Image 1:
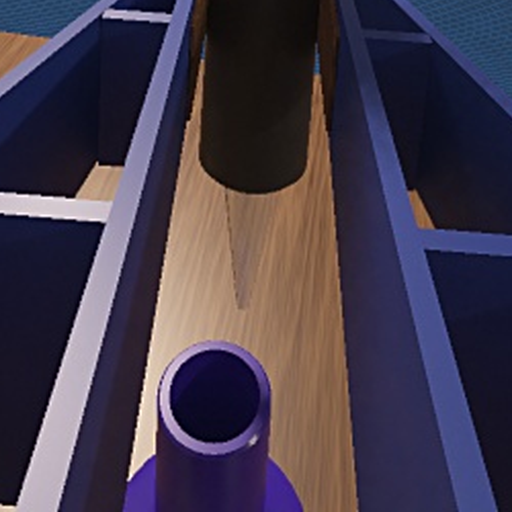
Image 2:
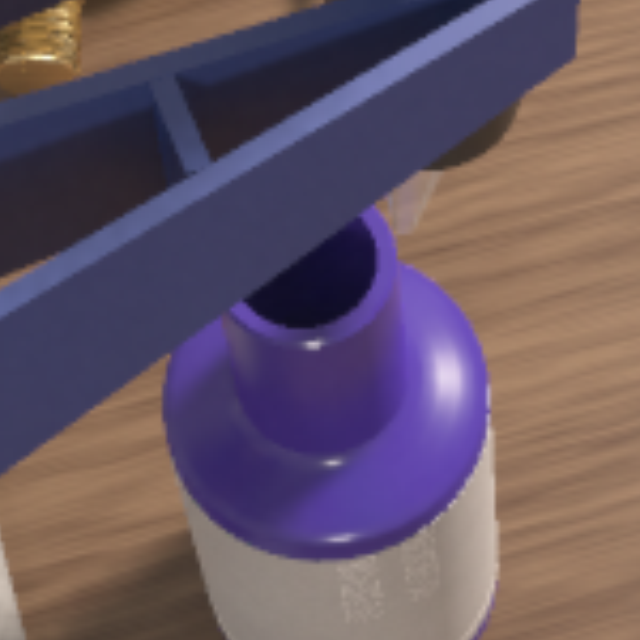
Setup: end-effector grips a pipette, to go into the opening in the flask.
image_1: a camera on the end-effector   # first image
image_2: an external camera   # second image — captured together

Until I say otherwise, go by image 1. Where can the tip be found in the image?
[242, 304]
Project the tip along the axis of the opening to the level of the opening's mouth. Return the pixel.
[240, 338]
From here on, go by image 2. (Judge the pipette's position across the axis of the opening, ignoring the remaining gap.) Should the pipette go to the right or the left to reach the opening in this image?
The left
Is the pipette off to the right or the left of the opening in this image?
The right
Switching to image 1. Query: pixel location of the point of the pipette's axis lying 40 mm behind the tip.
[260, 46]
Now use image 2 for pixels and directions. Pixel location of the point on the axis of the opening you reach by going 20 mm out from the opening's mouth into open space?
[286, 150]
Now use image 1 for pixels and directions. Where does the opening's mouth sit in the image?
[214, 393]
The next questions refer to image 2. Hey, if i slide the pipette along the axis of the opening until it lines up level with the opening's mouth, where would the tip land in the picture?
[407, 257]
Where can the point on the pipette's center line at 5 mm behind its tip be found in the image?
[407, 197]
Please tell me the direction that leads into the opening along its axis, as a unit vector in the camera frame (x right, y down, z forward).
[0.02, 0.50, 0.87]
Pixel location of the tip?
[404, 225]
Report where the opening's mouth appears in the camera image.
[303, 261]
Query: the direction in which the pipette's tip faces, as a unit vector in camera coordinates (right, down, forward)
[-0.07, 0.52, 0.85]
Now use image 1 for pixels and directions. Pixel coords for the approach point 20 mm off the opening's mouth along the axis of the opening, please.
[219, 272]
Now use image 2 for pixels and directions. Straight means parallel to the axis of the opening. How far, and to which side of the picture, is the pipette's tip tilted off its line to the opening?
6° to the left
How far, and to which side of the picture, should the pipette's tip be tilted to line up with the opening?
6° to the right
